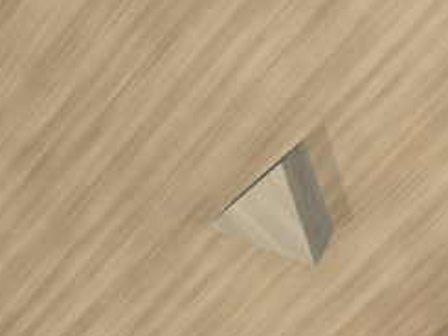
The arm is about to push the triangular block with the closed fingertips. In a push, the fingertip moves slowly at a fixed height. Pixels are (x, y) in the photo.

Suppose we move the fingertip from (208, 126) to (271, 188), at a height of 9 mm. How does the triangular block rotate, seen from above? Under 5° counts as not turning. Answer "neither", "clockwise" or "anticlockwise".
neither
